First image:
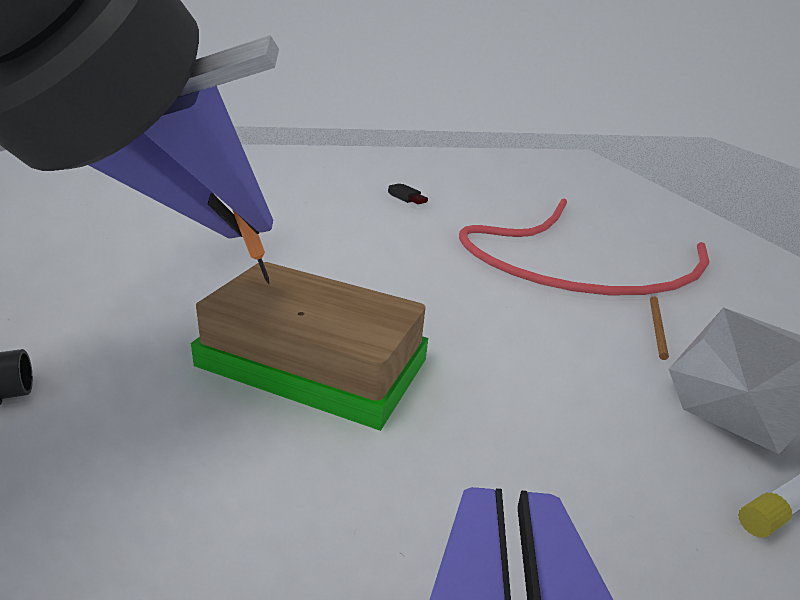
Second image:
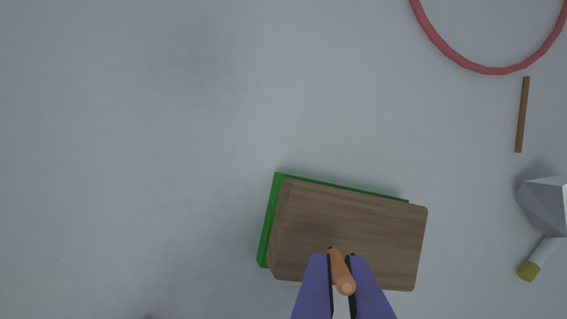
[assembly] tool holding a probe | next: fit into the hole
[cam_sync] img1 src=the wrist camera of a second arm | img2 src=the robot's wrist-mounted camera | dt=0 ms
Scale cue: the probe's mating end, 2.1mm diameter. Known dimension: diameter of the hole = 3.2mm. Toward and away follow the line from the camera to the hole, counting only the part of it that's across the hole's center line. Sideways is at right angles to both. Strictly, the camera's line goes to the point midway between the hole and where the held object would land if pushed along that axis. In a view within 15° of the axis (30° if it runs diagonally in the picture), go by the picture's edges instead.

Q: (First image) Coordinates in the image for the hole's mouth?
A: (300, 313)
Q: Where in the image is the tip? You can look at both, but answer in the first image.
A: (269, 284)
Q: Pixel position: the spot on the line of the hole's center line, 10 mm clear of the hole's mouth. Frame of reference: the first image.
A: (300, 294)
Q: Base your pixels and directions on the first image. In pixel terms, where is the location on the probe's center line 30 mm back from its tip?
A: (246, 225)
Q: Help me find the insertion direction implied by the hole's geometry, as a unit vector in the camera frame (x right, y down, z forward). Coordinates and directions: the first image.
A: [-0.08, 0.87, 0.49]
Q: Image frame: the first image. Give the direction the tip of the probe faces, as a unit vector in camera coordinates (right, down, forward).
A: [0.25, 0.89, 0.37]
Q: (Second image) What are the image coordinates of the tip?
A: (329, 246)
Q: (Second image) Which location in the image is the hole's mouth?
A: (352, 255)
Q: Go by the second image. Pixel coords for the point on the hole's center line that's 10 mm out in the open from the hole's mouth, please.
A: (362, 261)
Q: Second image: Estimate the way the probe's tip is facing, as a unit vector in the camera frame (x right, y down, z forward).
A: [0.06, 0.05, 1.00]
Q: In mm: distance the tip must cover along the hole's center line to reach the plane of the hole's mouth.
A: 7 mm
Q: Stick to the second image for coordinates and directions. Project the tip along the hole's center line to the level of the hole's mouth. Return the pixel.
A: (323, 242)
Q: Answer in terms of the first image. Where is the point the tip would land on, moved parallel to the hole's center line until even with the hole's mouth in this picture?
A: (269, 297)
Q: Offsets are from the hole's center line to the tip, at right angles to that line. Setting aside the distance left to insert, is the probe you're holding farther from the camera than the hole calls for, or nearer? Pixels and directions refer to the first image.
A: Farther
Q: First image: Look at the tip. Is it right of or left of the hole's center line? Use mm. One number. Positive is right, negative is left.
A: -14
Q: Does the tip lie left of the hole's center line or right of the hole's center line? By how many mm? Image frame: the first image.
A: left, 14 mm
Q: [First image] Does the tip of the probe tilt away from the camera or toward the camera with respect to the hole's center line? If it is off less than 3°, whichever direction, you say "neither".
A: toward
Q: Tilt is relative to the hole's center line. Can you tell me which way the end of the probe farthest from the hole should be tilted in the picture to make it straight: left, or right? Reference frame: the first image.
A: Right
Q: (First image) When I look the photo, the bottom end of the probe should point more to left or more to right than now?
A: left
